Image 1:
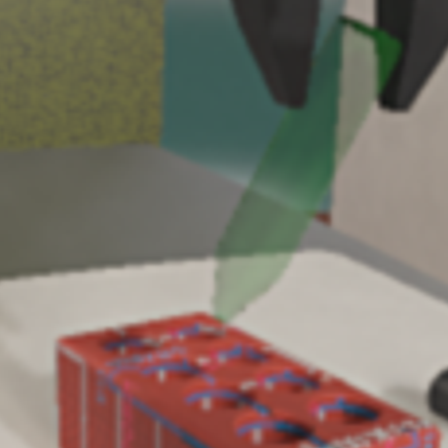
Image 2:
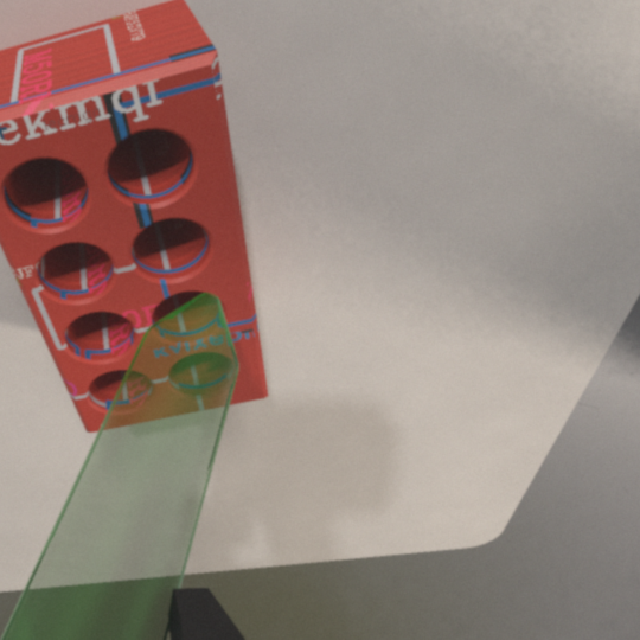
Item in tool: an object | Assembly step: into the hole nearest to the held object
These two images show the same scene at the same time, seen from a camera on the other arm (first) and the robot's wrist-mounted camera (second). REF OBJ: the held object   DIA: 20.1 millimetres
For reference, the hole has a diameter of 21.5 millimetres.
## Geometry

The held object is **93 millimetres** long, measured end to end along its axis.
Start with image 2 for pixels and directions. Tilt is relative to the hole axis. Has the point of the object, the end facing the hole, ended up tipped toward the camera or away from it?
Away from it
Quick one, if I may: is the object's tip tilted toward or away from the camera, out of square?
Away
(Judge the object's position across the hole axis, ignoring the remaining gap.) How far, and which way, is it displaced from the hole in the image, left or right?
5.7 mm right
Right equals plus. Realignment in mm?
-5.7 mm
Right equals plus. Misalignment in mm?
5.7 mm
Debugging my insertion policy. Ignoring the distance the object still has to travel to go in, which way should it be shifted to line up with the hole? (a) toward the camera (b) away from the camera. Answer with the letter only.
b
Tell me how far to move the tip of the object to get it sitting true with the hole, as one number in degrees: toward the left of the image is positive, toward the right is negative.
24°
